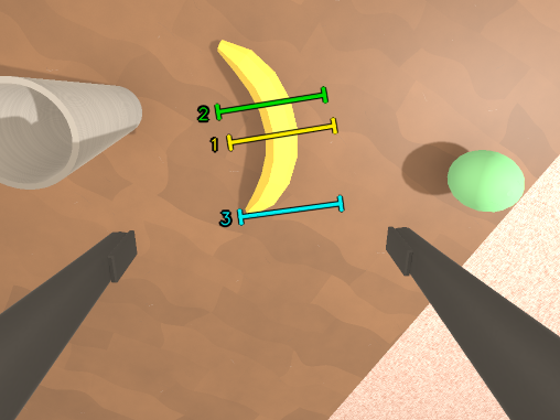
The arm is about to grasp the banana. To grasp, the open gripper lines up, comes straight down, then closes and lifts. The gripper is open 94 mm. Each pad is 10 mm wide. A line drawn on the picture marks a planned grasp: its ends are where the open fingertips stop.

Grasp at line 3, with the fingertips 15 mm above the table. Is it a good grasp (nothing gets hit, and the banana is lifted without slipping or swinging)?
No
